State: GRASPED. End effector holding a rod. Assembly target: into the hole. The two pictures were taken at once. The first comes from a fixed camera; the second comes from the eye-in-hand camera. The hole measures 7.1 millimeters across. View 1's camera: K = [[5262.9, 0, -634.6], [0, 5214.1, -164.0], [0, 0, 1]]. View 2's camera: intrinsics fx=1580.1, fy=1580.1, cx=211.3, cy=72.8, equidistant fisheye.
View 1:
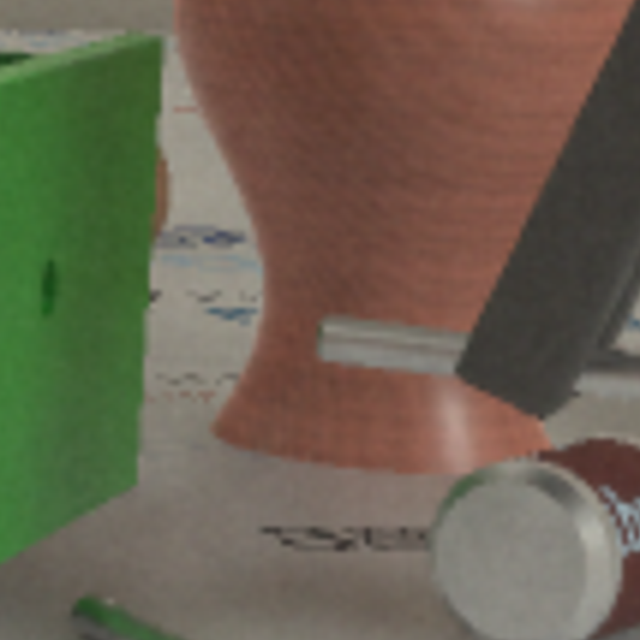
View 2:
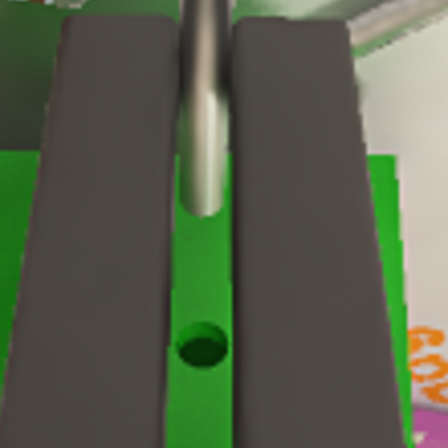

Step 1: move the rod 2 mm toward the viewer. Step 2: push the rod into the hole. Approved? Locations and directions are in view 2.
Yes. It's already straight, so go ahead.
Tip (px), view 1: [321, 337]
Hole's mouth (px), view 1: [49, 288]
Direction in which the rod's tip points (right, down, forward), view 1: [-0.91, -0.08, 0.40]
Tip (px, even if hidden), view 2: [201, 200]
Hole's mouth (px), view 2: [202, 345]
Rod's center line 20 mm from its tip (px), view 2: [203, 98]
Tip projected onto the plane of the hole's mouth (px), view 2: [201, 329]
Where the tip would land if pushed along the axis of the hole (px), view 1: [48, 307]

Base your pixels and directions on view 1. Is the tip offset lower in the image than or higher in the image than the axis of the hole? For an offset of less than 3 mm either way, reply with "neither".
neither

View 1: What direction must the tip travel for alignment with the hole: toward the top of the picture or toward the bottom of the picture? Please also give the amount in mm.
Up, 2 mm
